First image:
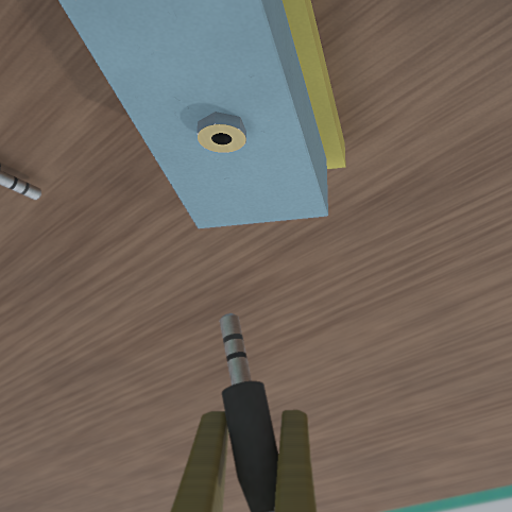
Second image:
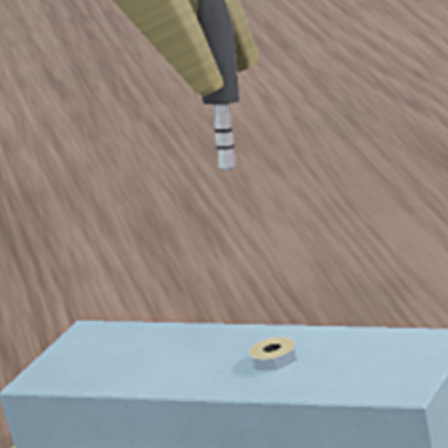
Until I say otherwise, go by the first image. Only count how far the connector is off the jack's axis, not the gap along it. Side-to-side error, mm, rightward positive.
2.4 mm
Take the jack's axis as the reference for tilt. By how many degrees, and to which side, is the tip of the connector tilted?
12° to the left
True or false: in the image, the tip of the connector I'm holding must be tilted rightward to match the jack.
True
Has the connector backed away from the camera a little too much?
No
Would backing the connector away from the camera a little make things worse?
No
